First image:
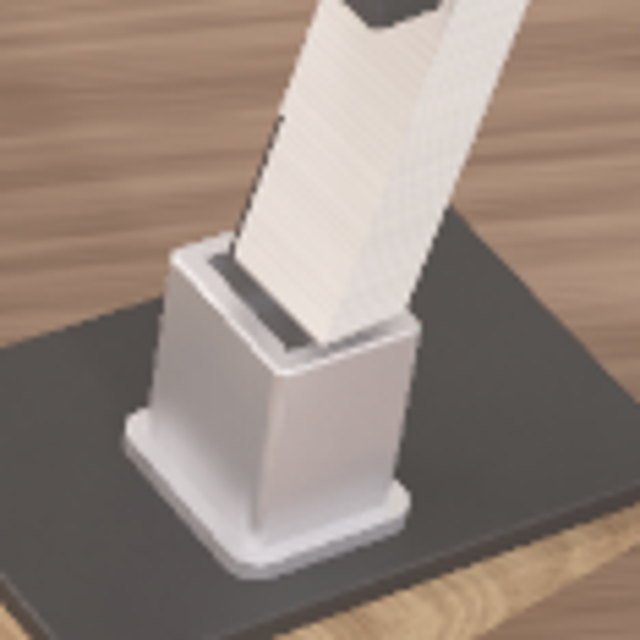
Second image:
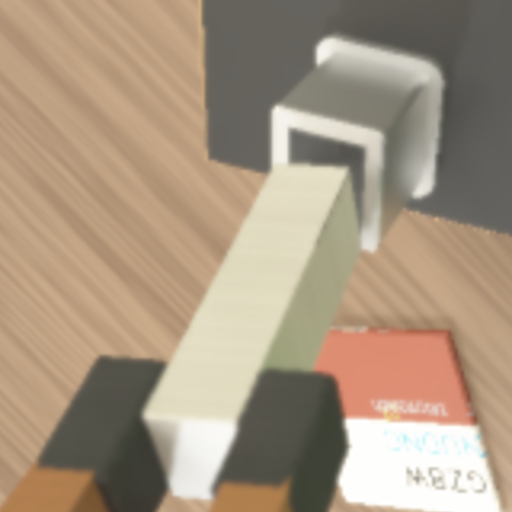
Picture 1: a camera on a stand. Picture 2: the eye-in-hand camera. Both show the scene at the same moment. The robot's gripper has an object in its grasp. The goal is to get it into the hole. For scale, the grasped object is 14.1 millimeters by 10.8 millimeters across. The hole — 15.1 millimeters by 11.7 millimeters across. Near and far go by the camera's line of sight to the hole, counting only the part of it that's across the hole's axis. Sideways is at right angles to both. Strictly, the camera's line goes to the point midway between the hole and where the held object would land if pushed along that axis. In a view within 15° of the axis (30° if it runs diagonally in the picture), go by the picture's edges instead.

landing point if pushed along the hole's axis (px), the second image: (326,197)
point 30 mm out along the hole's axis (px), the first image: (337,42)
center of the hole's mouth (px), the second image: (326,182)
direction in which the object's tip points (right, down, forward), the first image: [-0.34, 0.70, 0.63]
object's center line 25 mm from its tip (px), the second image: (270,313)

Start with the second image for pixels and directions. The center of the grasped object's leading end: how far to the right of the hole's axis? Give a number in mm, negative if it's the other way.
+1.4

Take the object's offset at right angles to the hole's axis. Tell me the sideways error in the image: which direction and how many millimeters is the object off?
Right, 1.4 mm

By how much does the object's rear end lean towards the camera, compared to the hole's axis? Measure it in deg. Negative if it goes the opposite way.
-3

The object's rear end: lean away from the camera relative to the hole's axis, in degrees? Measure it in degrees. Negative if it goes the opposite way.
+3

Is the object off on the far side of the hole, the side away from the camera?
Yes

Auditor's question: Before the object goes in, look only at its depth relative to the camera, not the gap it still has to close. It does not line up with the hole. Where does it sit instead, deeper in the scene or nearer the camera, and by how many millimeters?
Deeper in the scene, 2.1 mm
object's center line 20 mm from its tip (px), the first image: (374,130)

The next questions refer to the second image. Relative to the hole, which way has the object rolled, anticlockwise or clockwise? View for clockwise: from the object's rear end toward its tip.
anticlockwise
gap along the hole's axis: 2.5 mm

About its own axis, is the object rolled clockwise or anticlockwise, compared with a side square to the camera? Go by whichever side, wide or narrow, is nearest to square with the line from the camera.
anticlockwise
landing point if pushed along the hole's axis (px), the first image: (312,303)
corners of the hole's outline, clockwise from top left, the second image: (288,126), (366,146), (361,235), (287,216)

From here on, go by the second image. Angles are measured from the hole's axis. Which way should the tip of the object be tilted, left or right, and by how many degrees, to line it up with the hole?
Right, 8 degrees

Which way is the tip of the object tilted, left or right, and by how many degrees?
Left, 8 degrees
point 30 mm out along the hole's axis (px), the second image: (241,286)
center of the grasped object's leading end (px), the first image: (315,283)
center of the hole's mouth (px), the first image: (296,288)
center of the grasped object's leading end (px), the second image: (320,205)
